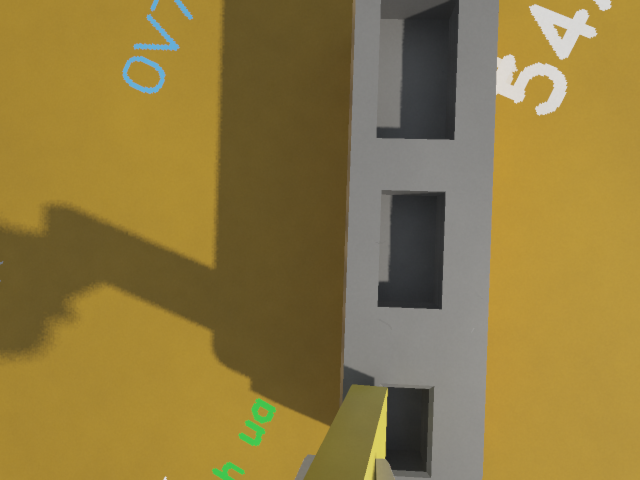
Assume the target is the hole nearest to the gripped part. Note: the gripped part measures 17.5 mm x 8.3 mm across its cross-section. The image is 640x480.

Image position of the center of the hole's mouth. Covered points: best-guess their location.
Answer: [405, 430]
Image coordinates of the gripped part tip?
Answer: [368, 421]
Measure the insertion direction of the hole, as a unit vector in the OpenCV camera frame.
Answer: [0.06, 0.00, 1.00]
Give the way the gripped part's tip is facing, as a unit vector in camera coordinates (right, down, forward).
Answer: [0.18, 0.01, 0.98]
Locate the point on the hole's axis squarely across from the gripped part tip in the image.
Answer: [406, 433]
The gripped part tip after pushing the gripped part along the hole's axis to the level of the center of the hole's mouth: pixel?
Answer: [368, 418]
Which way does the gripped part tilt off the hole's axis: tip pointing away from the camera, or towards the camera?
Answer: Away
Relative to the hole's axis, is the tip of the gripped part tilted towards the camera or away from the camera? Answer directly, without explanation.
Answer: Away
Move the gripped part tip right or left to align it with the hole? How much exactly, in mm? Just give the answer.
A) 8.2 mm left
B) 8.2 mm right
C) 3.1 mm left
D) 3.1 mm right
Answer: B
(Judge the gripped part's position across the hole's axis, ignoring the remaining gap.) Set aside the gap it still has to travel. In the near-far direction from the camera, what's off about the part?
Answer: It's too near the camera.
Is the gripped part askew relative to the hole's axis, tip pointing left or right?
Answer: Right
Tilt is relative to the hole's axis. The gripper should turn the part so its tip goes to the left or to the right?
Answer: So the tip goes to the left.
